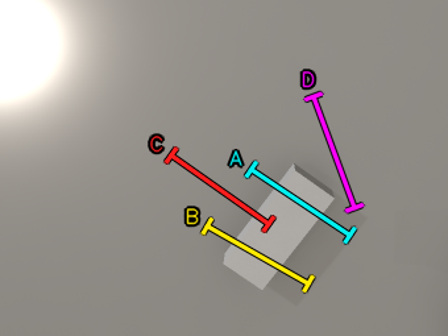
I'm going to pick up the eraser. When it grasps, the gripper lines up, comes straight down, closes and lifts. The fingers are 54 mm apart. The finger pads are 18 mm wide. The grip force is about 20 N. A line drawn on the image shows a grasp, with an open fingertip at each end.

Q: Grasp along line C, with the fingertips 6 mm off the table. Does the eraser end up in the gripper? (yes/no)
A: no
